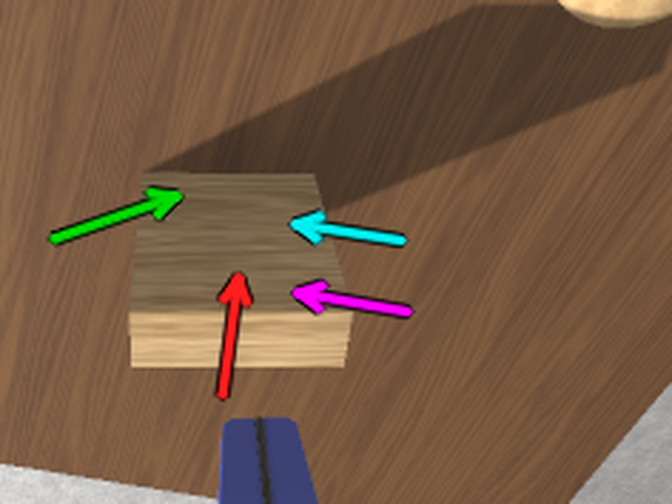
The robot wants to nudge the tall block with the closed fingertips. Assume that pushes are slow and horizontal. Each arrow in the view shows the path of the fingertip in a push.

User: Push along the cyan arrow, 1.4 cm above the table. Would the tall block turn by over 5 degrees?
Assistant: No.
